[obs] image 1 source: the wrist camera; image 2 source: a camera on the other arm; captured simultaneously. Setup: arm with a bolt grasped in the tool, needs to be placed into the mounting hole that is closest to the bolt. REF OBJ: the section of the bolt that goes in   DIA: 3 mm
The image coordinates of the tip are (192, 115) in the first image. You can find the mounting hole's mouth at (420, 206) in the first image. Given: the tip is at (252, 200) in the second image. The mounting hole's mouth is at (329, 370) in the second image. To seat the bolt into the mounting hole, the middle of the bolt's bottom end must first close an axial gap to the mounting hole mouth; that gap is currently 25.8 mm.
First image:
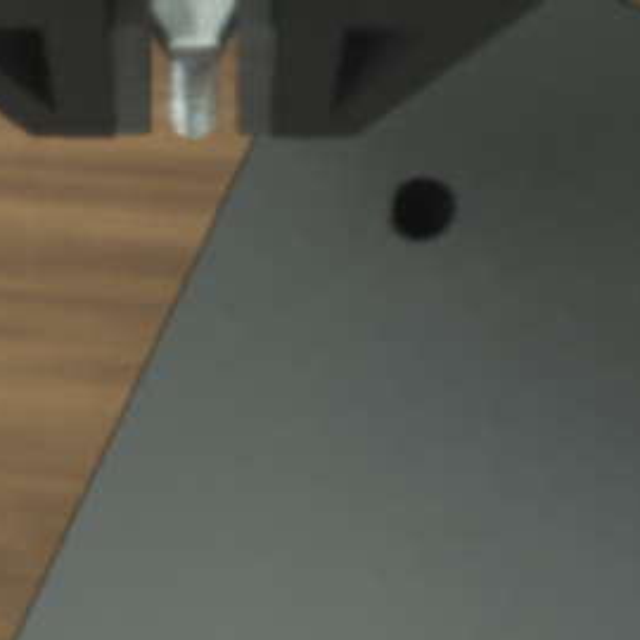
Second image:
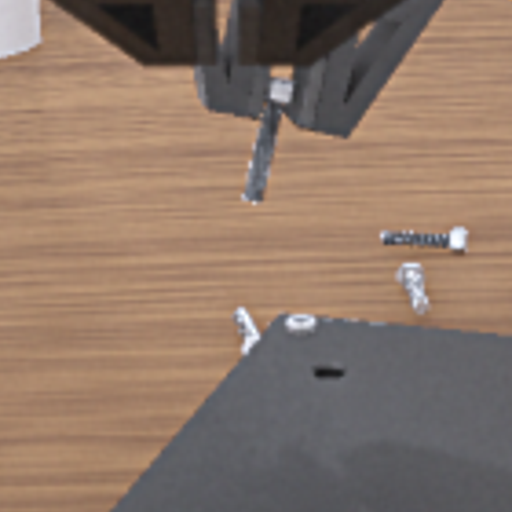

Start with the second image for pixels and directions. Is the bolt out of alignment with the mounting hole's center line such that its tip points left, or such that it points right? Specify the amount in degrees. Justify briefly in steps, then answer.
Tip at (252, 200)
10 mm back along its center line: (269, 128)
If it were straight, that would be at (249, 129)
The difference has a component of 19.8 px right
At about 7.57 px/mm, that's 19.8 / 7.57 = 2.6 mm
Its back end leans asin(2.6 / 10) = 15° that way, so its tip points left
So: Left, 15 degrees

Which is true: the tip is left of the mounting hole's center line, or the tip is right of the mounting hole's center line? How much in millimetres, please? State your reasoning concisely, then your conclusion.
Tip at (252, 200), mounting hole at (329, 370)
Gap along the axis ≈ 25.8 mm
Pushed straight in, it lands at (261, 374)
Its miss has a component of 67.6 px left
Scale that way ≈ 7.12 px/mm
Offset = 67.6 / 7.12 = 9.5 mm
So: Left, 9.5 mm

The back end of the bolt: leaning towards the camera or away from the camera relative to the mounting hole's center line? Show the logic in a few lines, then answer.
If it were straight, the bolt would be seen about 72° from end-on
It's seen about 81° from end-on
Its back end leans 81 - 72 = 9° away from the camera, so its tip points towards the camera
So: Away

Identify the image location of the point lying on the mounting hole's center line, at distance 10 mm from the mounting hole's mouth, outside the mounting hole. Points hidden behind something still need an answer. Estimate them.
(327, 305)

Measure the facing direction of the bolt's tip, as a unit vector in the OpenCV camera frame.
[-0.21, 0.94, 0.28]

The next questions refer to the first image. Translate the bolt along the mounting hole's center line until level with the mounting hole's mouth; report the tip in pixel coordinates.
(292, 203)
